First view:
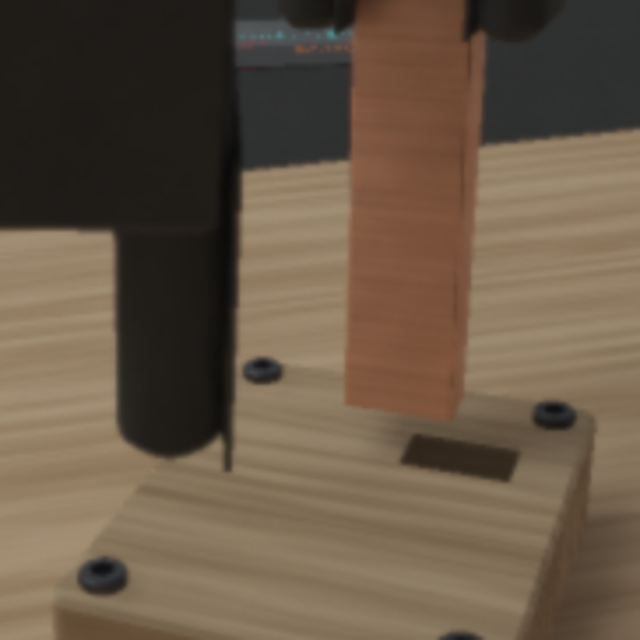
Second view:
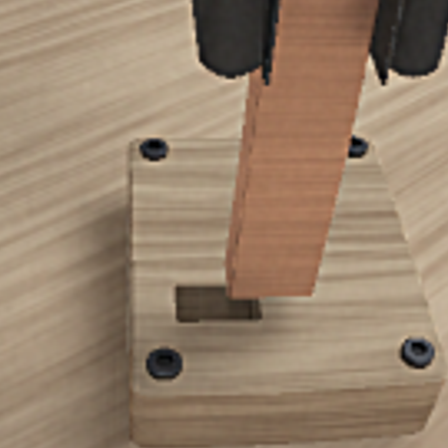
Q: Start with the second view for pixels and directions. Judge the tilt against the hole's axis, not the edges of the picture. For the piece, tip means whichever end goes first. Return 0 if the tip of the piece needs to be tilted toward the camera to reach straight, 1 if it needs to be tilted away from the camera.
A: 0

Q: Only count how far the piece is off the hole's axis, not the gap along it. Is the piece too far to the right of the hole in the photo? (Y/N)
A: Y
